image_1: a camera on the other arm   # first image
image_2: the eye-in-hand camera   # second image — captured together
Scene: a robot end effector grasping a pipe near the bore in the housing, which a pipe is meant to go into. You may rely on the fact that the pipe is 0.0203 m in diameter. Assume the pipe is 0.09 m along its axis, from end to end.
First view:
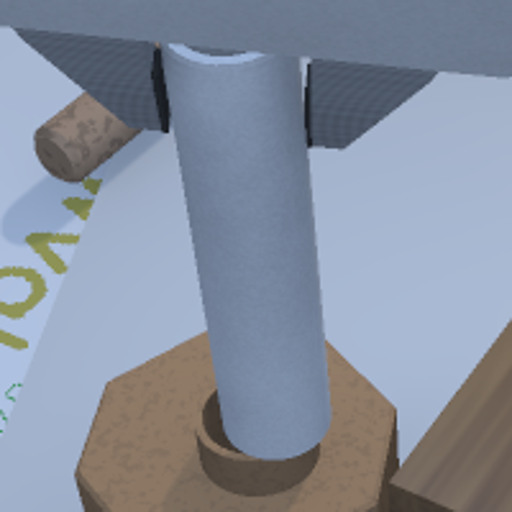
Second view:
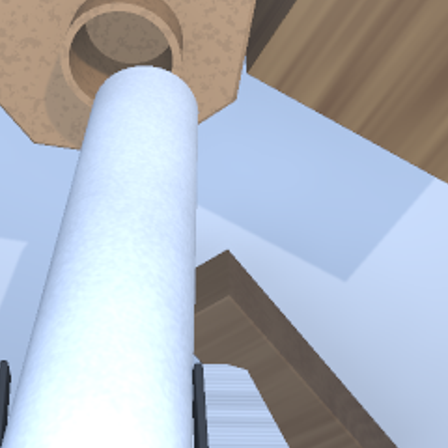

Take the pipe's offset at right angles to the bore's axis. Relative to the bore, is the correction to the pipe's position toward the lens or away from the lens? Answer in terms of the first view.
Away from the lens
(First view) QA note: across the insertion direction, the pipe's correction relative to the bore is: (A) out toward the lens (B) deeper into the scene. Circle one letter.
B
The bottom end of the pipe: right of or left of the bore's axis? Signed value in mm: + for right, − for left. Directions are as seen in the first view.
4.1
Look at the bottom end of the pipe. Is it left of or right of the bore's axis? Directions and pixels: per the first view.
right
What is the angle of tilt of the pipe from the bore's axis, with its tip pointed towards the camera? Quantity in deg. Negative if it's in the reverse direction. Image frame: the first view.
-2
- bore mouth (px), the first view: [255, 413]
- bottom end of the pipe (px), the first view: [277, 417]
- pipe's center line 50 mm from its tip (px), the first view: [252, 222]
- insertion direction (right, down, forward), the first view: [0.02, 0.65, 0.76]
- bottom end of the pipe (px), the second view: [145, 114]
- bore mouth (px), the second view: [120, 61]
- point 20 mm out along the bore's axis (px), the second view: [109, 103]
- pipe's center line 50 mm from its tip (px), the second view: [121, 284]
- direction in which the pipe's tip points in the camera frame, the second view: [0.10, -0.47, 0.88]
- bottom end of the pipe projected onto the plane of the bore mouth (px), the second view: [147, 97]
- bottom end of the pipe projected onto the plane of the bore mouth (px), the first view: [280, 443]
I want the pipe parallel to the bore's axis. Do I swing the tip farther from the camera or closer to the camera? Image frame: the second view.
farther
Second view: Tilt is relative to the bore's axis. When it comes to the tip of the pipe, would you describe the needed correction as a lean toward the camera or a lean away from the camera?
Away
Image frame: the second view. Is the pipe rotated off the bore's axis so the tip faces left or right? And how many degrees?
left, 1°
